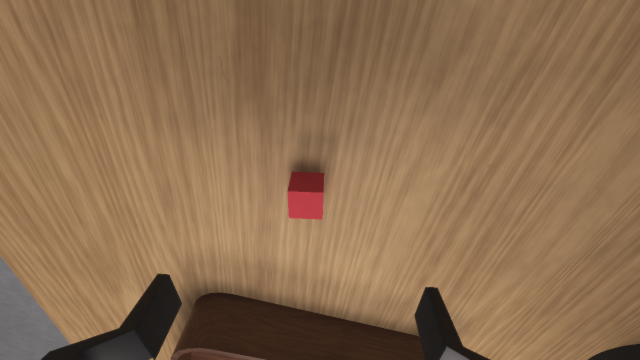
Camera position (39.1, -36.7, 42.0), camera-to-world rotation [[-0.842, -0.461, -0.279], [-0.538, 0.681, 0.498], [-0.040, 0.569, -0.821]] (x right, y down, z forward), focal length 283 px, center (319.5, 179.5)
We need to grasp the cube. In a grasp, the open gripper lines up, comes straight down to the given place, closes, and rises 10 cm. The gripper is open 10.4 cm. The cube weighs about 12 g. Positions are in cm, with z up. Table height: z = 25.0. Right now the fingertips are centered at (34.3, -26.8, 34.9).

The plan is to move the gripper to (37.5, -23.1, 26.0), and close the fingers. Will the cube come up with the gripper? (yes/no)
no

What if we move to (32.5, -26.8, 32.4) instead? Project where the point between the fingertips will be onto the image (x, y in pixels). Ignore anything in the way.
(332, 263)

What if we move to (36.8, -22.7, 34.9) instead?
(208, 318)

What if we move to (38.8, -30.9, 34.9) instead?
(238, 182)

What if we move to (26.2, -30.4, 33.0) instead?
(477, 281)
